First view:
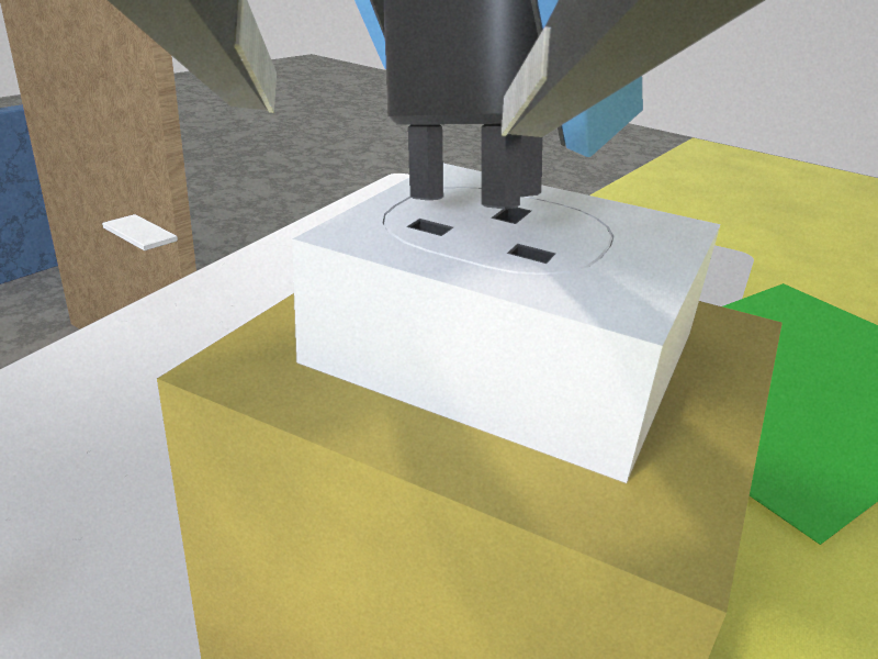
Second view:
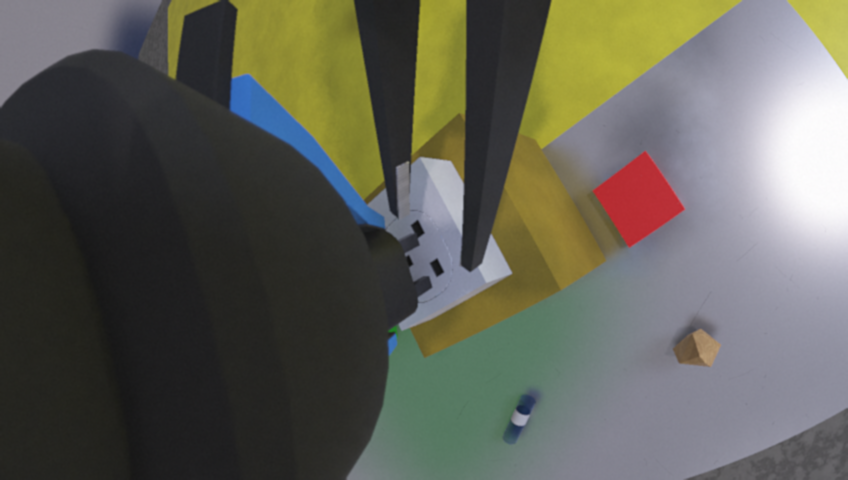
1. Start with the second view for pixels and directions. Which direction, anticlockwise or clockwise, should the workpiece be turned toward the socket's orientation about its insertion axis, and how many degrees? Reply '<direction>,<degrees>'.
anticlockwise,23.5
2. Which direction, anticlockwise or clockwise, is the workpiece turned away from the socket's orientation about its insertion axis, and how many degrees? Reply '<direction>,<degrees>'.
clockwise,23.5
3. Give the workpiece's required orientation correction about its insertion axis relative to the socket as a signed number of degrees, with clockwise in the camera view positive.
-23.5°
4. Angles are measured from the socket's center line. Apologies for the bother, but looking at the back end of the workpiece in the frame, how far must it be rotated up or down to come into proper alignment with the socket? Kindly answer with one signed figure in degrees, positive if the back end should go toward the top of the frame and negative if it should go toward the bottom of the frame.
+13.4°
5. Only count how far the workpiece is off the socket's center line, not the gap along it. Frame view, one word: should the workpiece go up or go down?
up
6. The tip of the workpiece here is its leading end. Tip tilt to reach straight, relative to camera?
6.1° away from the camera.
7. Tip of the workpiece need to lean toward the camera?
No
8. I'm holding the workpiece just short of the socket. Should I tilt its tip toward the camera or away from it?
Away from the camera.
